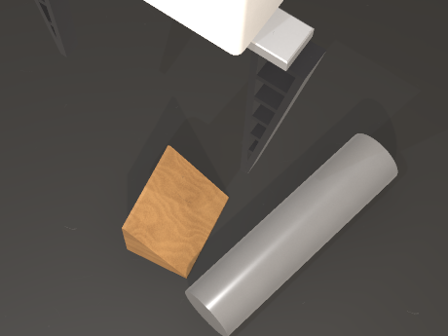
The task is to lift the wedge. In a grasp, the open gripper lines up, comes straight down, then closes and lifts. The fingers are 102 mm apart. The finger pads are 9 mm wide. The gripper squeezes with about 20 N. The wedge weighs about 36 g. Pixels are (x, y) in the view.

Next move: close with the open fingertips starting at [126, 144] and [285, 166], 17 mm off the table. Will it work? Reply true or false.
false
